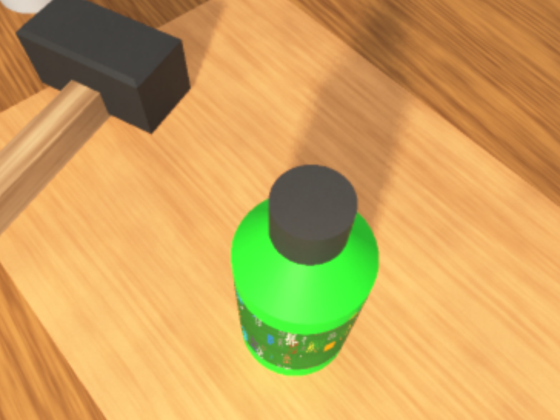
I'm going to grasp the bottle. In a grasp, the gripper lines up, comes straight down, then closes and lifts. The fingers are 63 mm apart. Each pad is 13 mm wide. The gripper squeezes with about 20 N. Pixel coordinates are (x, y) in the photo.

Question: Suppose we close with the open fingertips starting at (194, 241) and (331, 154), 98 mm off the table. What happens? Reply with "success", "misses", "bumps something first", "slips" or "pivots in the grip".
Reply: slips
